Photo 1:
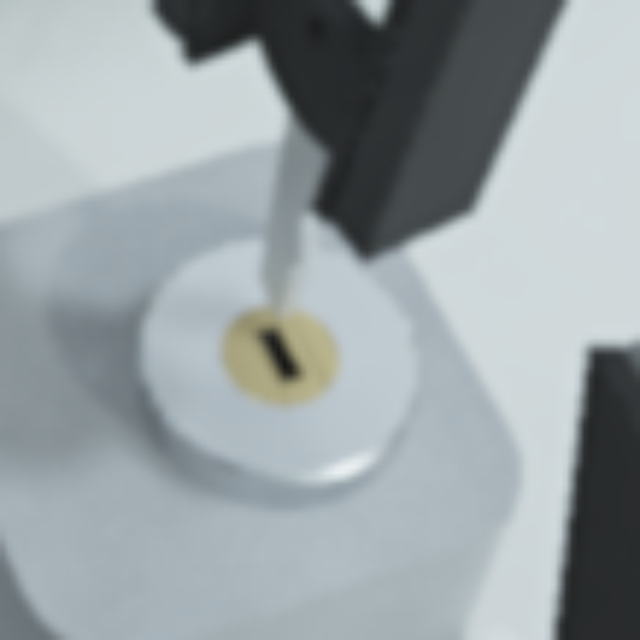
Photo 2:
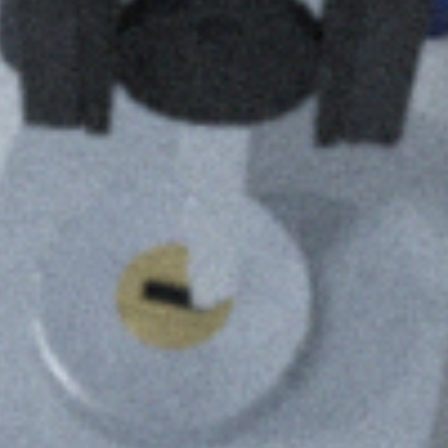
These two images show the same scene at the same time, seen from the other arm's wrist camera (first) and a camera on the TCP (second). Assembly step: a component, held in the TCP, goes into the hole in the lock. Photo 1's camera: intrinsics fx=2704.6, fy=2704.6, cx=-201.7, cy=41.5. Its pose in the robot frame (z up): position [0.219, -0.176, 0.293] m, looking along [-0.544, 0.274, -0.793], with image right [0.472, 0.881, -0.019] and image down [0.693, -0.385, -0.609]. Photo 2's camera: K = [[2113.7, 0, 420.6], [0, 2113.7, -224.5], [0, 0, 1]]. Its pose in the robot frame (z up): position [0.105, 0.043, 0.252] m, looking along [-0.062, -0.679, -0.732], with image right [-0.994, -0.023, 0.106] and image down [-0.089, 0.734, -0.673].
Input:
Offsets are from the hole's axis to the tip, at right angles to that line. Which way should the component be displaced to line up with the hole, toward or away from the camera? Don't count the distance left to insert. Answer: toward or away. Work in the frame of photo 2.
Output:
away
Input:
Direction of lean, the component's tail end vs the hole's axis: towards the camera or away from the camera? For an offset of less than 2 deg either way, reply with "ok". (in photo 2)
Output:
ok
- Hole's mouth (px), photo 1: (280, 354)
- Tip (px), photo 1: (283, 308)
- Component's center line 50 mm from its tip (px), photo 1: (339, 14)
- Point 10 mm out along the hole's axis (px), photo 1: (292, 303)
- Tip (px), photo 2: (201, 297)
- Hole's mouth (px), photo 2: (174, 295)
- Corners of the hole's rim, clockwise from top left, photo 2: (146, 277), (208, 291), (202, 313), (139, 299)
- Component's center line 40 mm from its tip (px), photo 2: (217, 68)
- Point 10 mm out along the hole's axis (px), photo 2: (176, 246)
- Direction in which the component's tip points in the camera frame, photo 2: [-0.11, 0.69, 0.71]
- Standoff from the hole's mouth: 3 mm
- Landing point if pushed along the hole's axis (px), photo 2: (200, 313)
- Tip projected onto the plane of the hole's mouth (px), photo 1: (279, 325)
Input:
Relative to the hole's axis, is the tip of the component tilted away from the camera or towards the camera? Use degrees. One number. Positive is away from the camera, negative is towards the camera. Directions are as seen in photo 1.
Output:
0.9
